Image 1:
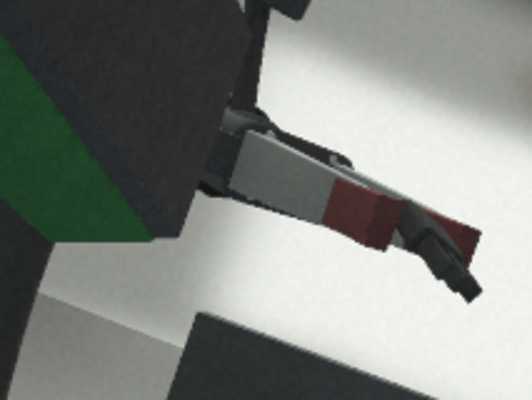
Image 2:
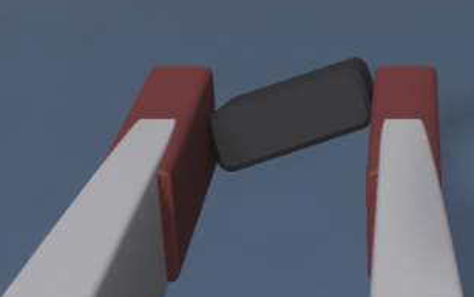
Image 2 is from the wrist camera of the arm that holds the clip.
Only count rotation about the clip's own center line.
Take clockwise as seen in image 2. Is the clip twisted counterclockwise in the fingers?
yes

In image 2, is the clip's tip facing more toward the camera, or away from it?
away

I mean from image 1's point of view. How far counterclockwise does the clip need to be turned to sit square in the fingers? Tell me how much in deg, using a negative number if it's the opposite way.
18.4

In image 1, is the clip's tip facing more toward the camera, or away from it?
toward

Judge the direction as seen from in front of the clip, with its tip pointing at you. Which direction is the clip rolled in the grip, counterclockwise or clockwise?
clockwise

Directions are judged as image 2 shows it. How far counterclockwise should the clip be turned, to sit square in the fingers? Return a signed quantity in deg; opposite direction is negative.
-18.4
